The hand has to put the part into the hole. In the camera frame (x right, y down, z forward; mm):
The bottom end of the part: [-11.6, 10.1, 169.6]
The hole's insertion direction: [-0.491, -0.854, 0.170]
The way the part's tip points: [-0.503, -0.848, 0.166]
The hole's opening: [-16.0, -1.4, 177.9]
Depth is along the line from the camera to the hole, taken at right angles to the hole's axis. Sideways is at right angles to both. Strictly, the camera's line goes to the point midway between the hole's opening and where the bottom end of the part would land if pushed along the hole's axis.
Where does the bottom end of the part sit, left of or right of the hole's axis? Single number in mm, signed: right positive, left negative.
-2
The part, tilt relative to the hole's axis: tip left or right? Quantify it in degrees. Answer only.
1° left
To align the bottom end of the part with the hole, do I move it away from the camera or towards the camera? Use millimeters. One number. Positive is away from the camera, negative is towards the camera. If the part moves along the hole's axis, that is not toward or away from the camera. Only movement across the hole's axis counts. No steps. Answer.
+6
